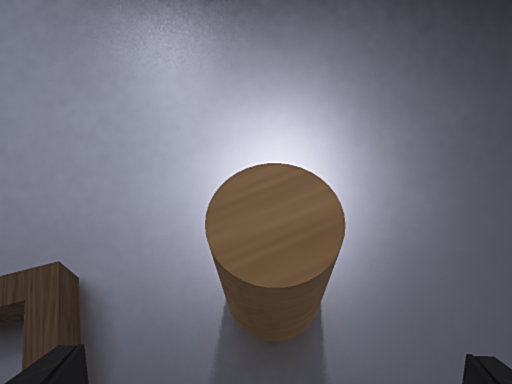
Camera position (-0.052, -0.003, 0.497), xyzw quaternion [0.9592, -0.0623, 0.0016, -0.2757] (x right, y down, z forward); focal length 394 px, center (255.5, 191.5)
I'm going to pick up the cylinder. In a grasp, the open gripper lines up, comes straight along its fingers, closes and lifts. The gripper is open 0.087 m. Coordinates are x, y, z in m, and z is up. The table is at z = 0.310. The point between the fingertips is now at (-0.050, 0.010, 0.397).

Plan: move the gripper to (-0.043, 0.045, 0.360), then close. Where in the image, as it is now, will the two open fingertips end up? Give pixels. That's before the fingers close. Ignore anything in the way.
(157, 275) and (399, 280)

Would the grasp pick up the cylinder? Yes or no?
Yes
